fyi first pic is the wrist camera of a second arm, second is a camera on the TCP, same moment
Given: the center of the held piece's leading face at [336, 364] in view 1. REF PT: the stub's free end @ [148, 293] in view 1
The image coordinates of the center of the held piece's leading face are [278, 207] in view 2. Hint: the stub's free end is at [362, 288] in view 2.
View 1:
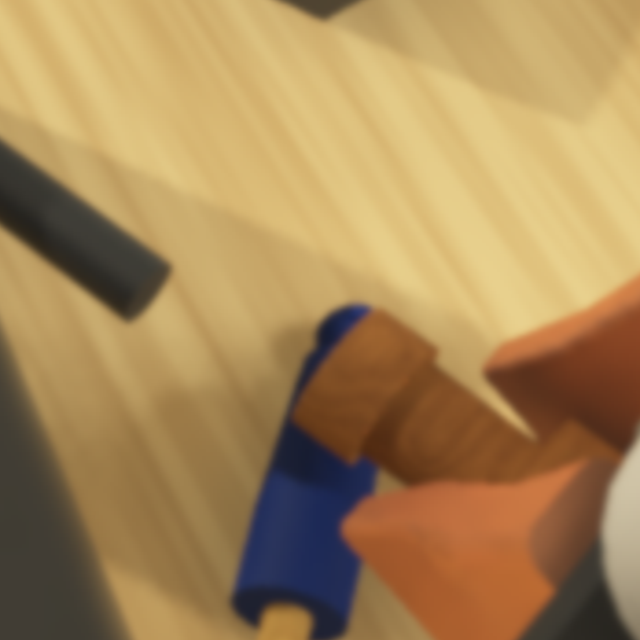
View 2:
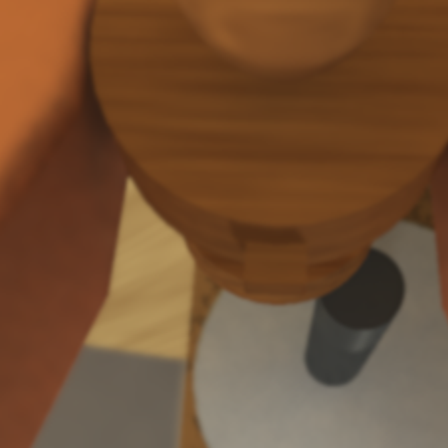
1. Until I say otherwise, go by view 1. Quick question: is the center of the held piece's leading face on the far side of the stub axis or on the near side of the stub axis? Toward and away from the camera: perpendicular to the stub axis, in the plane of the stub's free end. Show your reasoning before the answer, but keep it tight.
View 1: leading end at [336, 364], stub at [148, 293]
View 2: leading end at [278, 207], stub at [362, 288]
Let g be the gap along the axis, d the offset away from view 1's camera, and s the offset downward in view 1
s ≈ -7.5 mm
In view 1 it looks 26.0 mm out along the axis: 0.97 g + 0.25 d = 26.0
In view 2 it looks -10.4 mm across the axis (right is positive): -0.77 d + 0.64 s = -10.4
Solving: g = 24.9 mm, d = 7.3 mm
Answer: far side
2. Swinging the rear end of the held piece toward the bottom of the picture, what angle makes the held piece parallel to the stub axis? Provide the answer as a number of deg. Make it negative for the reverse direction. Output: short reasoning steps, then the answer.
Leading end at [336, 364]
20 mm back along its center line: [459, 454]
If it were straight, that would be at [459, 454]
The difference has a component of 0.0 px toward the top of the picture
At about 7.62 px/mm, that's 0.0 / 7.62 = 0.0 mm
Its rear end leans asin(0.0 / 20) = 0° that way
Answer: 0
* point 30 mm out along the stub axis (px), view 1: [325, 426]
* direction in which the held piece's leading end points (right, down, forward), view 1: [-0.74, -0.59, 0.34]
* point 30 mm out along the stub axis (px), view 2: [388, 223]
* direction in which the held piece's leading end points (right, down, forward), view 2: [-0.02, 0.43, 0.90]
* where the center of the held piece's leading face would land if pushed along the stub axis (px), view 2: [277, 263]
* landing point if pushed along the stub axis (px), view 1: [191, 258]
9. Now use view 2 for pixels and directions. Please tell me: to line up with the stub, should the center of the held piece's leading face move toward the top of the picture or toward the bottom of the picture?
down
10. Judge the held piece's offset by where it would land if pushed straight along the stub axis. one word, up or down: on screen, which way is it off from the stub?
up
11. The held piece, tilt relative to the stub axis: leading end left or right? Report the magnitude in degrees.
0 degrees
